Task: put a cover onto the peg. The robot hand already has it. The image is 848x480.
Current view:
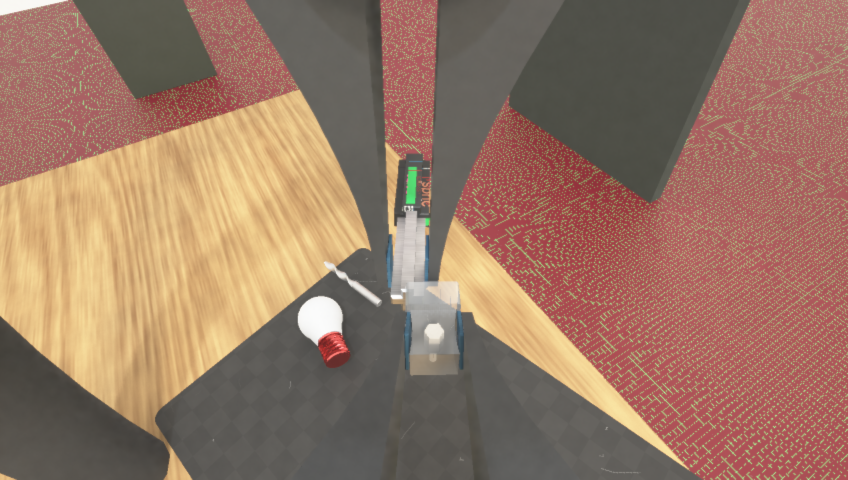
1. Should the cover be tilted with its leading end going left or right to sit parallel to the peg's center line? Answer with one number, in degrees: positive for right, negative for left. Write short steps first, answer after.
Leading end at [432, 298]
30 mm back along its center line: [434, 359]
If it were straight, that would be at [432, 359]
The difference has a component of 2.0 px right
At about 2.63 px/mm, that's 2.0 / 2.63 = 0.8 mm
Its tail end leans asin(0.8 / 30) = 2° that way, so its leading end points left
Answer: 2
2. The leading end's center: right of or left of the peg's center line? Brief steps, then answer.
Leading end at [432, 298], peg at [407, 301]
Gap along the axis ≈ 0.4 mm
Pushed straight on, it lands at [432, 297]
Its miss has a component of 24.6 px right
Scale that way ≈ 2.3 px/mm
Offset = 24.6 / 2.3 = 10.7 mm
Answer: Right
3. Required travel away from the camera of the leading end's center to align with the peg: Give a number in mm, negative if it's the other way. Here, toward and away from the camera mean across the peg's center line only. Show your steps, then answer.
Leading end at [432, 298], peg at [407, 301]
Gap along the axis ≈ 0.4 mm
Pushed straight on, it lands at [432, 297]
Its miss has a component of 4.6 px toward the camera
Scale that way ≈ 1.46 px/mm
Offset = 4.6 / 1.46 = 3.2 mm
Answer: 3.2
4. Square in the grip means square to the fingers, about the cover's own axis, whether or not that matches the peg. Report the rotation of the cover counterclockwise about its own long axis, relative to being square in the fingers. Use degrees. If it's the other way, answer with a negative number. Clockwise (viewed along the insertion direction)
-1
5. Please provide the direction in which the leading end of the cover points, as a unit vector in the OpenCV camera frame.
[-0.02, -0.68, 0.73]
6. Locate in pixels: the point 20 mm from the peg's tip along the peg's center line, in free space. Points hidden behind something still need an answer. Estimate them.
[405, 340]
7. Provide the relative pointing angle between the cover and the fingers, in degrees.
26
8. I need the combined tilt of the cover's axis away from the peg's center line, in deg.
1
